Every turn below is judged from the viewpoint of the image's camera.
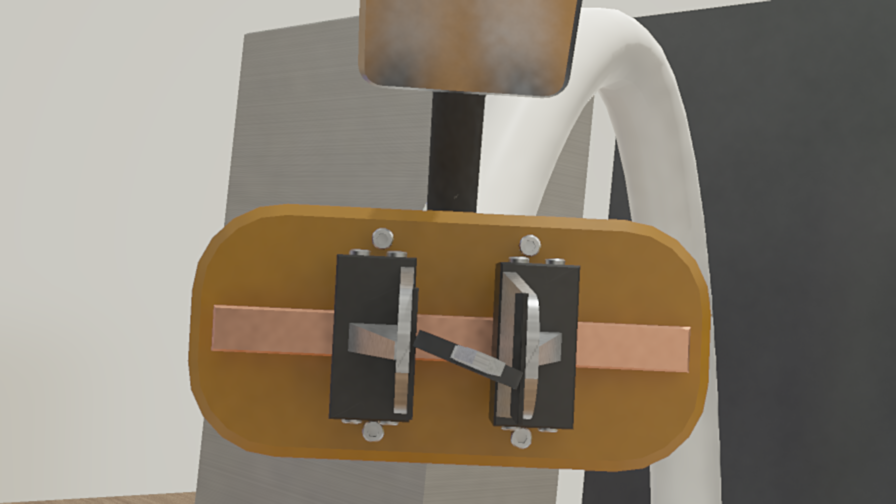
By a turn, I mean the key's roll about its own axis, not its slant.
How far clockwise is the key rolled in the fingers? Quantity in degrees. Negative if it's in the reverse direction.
20
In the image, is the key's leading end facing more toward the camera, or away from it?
toward
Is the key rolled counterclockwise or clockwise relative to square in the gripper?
clockwise
